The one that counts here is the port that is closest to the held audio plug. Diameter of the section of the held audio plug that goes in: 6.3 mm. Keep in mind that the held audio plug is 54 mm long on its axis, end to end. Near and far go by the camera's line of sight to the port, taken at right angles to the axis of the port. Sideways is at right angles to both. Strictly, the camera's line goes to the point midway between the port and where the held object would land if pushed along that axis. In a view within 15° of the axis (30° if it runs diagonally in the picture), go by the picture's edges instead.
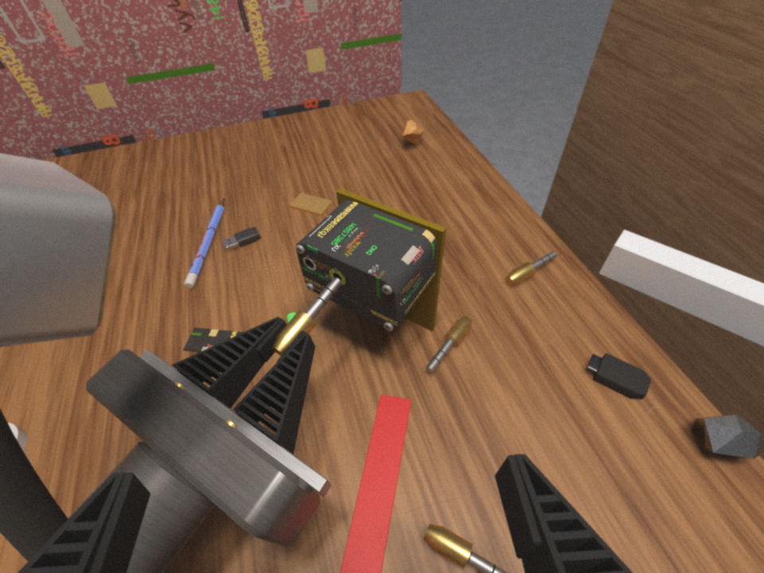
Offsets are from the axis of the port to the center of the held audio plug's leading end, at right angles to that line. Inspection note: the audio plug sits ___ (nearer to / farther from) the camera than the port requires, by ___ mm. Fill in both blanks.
Nearer to, 2.9 mm
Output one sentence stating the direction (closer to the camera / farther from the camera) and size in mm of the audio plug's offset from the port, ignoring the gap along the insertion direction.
The audio plug is 2.9 mm closer to the camera.
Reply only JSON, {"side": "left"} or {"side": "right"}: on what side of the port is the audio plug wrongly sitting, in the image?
{"side": "right"}
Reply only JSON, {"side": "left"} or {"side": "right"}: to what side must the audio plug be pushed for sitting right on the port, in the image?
{"side": "left"}
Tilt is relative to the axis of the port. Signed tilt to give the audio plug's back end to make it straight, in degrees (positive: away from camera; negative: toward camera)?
-5°
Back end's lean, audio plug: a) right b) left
a
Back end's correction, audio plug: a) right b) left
b
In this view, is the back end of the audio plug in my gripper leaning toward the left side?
No
